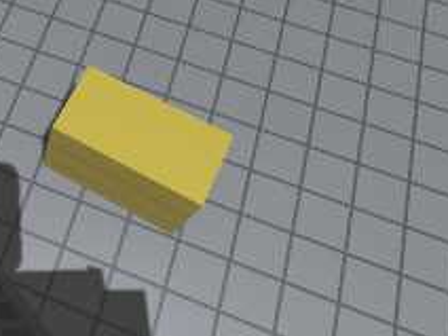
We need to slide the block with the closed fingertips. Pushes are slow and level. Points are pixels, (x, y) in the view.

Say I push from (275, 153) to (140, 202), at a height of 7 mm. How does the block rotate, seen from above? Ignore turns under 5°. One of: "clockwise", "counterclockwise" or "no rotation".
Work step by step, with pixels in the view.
In the view, it goes mostly left.
The center of mass is at (130, 151). Projected to the push's height, it's at (124, 162).
The push's line passes below the center of mass.
Pushing left, below the center of mass, turns it clockwise.
Answer: clockwise
